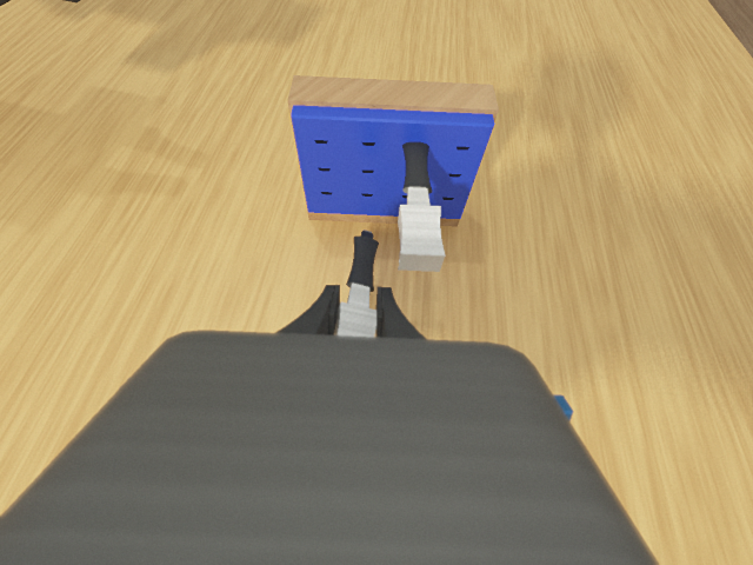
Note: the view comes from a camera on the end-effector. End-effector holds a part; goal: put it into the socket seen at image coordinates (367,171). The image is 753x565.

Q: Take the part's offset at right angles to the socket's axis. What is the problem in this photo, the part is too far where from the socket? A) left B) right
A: B
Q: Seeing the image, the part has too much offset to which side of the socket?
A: The right
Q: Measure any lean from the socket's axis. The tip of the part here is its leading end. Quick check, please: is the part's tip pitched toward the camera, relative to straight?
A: No
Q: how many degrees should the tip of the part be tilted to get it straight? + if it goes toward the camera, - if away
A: +7°
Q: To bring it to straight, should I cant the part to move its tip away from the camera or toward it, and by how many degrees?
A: Tip toward the camera, 7°
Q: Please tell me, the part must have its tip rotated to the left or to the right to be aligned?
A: To the left.
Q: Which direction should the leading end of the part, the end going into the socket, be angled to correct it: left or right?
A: left
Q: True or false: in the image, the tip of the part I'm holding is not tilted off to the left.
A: True
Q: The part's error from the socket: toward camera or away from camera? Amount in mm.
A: Away from camera, 11.8 mm.
